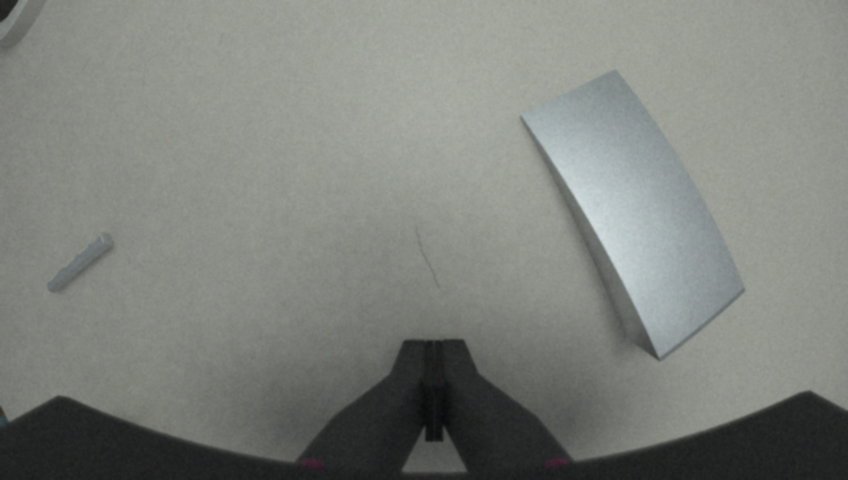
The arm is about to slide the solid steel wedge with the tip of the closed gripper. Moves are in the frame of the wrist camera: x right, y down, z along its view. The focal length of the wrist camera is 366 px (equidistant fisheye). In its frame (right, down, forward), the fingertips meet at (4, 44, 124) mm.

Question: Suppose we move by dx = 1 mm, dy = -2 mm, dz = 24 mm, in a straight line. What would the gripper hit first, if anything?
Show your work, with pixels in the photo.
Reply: Path of the gripper's tip: (434, 363) to (433, 340)
Height above the table: 6 mm to -18 mm
After 7 mm, a finger hits the table at (428, 333).
Answer: The table

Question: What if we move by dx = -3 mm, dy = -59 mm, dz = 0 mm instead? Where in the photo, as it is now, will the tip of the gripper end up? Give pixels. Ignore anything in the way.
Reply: (425, 196)
